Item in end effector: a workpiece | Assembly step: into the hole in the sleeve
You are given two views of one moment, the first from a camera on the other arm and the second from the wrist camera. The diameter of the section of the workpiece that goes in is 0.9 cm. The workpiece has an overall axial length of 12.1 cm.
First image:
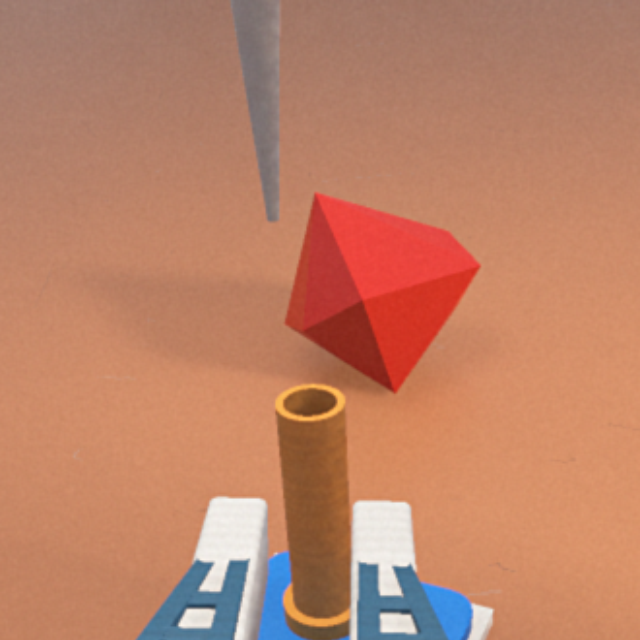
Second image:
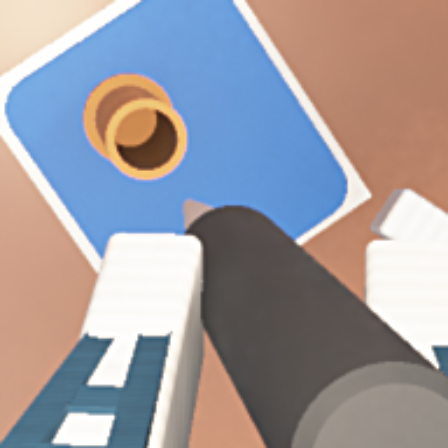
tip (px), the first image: (273, 220)
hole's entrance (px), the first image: (310, 402)
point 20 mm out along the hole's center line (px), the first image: (303, 297)
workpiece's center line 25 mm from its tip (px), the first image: (258, 40)
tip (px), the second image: (189, 206)
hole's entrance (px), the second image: (146, 139)
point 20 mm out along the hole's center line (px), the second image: (156, 150)
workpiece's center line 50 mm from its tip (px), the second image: (237, 266)
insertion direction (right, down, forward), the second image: [-0.18, -0.11, 0.98]
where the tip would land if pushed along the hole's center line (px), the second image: (167, 178)
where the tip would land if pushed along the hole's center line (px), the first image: (289, 420)
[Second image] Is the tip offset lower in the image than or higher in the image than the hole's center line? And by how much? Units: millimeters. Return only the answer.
lower, 6.0 mm
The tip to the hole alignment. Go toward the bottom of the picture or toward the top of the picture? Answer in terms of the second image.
up
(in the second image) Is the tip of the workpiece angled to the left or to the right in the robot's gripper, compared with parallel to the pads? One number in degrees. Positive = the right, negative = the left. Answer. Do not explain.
-11.5
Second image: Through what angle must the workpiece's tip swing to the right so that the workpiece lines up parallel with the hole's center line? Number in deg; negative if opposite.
0.0
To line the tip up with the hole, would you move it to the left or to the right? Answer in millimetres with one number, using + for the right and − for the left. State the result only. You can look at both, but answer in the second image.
-3.2
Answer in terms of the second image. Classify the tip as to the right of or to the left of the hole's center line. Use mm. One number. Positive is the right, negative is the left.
3.2
